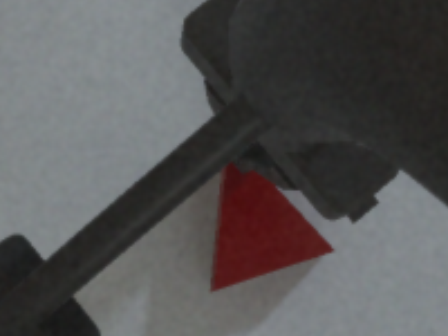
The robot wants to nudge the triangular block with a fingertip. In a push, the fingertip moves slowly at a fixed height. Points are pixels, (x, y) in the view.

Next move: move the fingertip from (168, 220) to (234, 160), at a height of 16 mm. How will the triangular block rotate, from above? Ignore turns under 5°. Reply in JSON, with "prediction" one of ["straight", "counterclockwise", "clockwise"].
{"prediction": "clockwise"}
